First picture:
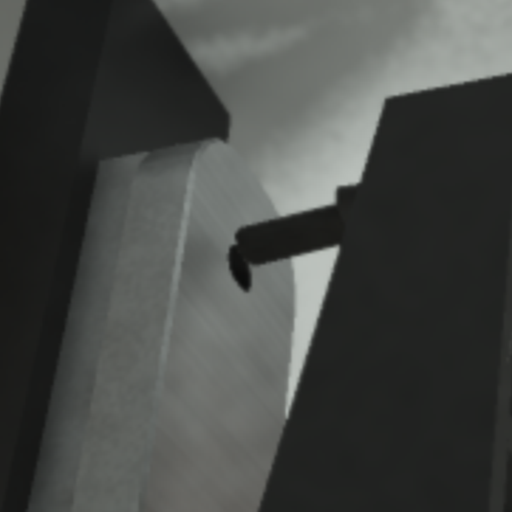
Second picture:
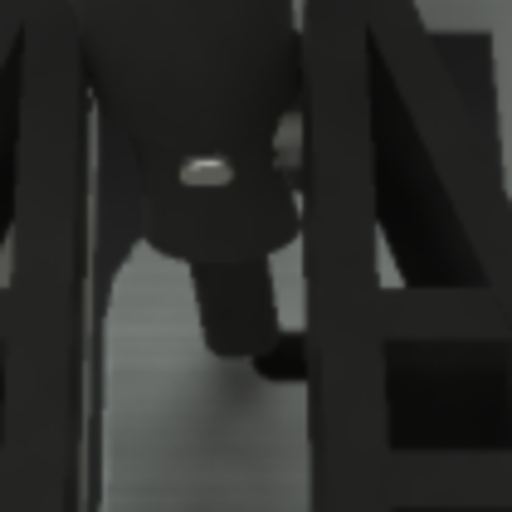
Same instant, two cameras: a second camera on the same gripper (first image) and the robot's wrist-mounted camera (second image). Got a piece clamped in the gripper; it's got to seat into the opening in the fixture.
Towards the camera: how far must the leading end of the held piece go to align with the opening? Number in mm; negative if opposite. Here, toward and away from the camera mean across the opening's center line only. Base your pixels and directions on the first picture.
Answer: -2.6
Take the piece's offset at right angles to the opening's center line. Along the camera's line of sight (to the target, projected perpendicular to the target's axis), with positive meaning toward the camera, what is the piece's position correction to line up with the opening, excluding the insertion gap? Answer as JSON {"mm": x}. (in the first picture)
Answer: {"mm": -2.6}
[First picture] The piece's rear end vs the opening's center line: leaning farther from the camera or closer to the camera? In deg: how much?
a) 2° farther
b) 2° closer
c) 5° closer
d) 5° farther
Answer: c
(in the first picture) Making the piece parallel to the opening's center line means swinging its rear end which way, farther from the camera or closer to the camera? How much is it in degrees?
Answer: Farther, 5°
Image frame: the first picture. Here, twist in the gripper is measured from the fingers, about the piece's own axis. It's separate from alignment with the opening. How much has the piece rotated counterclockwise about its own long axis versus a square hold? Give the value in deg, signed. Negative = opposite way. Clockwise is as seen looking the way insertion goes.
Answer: 0
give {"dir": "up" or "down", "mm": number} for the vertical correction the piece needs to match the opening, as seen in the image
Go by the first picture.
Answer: {"dir": "down", "mm": 1.9}
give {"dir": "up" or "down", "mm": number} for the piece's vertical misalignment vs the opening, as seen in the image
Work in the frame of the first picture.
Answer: {"dir": "up", "mm": 1.9}
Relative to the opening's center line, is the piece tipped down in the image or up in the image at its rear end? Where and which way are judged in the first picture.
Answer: Up
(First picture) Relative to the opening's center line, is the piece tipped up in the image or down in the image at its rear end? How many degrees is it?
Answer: Up, 4°
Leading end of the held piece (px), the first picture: (247, 247)
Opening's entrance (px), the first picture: (240, 268)
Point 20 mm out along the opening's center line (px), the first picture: (440, 234)
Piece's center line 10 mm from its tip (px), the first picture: (342, 223)
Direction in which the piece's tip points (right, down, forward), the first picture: [-0.92, 0.24, 0.30]
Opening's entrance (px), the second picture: (296, 356)
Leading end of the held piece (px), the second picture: (242, 338)
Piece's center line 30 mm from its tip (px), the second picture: (185, 19)
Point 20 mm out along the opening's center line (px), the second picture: (307, 157)
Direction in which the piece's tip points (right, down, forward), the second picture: [0.11, 0.62, 0.78]
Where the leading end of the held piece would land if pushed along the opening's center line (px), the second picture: (242, 356)
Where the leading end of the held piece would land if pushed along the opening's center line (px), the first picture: (226, 250)
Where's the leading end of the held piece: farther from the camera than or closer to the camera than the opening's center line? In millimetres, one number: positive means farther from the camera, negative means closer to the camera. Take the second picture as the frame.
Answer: -0.2
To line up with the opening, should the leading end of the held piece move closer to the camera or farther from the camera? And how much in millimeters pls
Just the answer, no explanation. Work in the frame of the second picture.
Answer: Farther, 0.2 mm
